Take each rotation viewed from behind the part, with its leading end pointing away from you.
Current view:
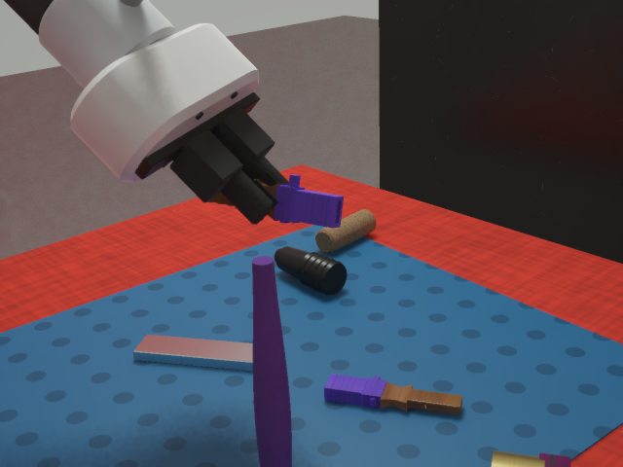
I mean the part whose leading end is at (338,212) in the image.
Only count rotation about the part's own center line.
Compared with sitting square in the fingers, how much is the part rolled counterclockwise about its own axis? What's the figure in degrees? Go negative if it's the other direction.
23.4
